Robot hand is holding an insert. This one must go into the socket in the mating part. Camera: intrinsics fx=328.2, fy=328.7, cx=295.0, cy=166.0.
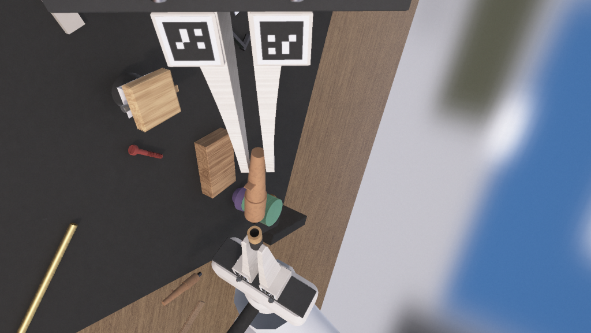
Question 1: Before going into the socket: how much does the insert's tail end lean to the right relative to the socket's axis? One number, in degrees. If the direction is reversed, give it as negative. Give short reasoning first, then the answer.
Tip at (254, 219)
50 mm back along its center line: (257, 168)
If it were straight, that would be at (247, 180)
The difference has a component of 12.2 px to the right
At about 2.13 px/mm, that's 12.2 / 2.13 = 5.7 mm
Its tail end leans asin(5.7 / 50) = 7° that way, so its tip points to the left
So: +7
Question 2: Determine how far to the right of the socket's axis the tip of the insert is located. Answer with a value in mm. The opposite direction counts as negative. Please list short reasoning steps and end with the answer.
Tip at (254, 219), socket at (254, 232)
Gap along the axis ≈ 10.6 mm
Pushed straight in, it lands at (255, 226)
Its miss has a component of 2.1 px to the right
Scale that way ≈ 1.63 px/mm
Offset = 2.1 / 1.63 = 1.3 mm
So: +1.3
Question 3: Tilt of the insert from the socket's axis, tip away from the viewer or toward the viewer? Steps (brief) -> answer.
Tip at (254, 219)
50 mm back along its center line: (257, 168)
If it were straight, that would be at (247, 180)
The difference has a component of 10.4 px away from the viewer
At about 1.84 px/mm, that's 10.4 / 1.84 = 5.7 mm
Its tail end leans asin(5.7 / 50) = 7° that way, so its tip points toward the viewer
So: toward
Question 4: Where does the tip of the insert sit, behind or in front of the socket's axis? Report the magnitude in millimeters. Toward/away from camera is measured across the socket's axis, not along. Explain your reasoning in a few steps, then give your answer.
Tip at (254, 219), socket at (254, 232)
Gap along the axis ≈ 10.6 mm
Pushed straight in, it lands at (255, 226)
Its miss has a component of 6.2 px away from the viewer
Scale that way ≈ 1.53 px/mm
Offset = 6.2 / 1.53 = 4.1 mm
So: 4.1 mm behind
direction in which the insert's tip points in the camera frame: [-0.13, 0.62, 0.77]
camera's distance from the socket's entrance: 20.9 cm
